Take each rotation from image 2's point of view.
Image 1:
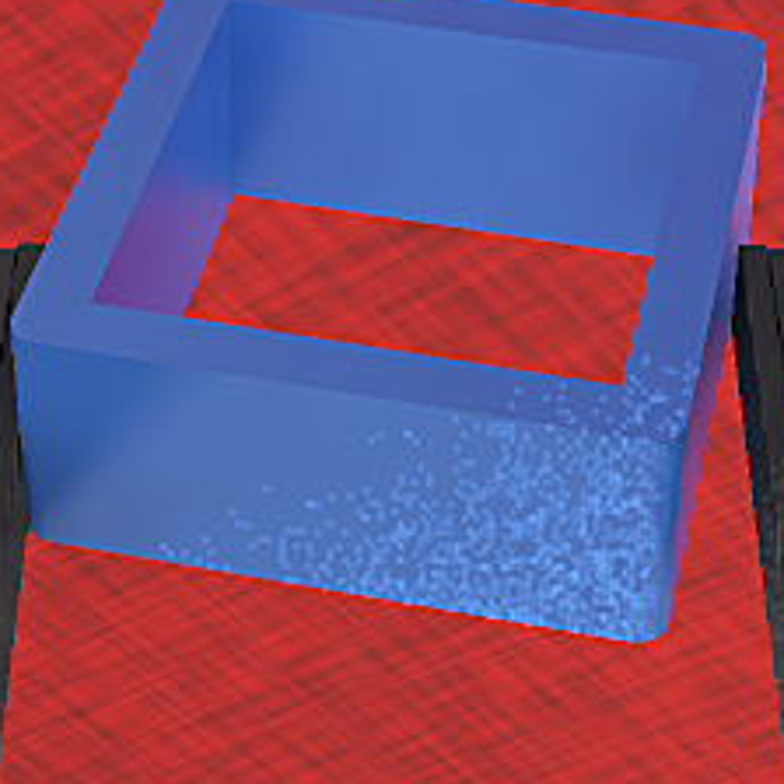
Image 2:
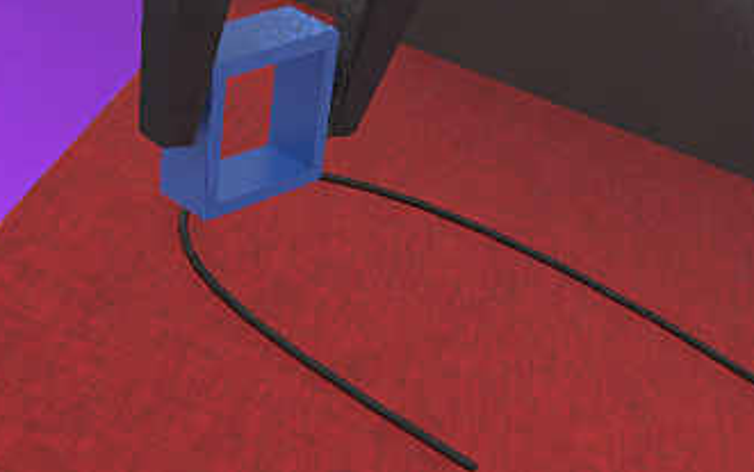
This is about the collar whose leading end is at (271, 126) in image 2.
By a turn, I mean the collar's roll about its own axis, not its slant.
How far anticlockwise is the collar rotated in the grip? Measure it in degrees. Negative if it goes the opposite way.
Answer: 13
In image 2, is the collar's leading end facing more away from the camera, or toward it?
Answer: toward
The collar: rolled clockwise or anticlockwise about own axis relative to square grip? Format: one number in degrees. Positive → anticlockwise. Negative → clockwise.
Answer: 13
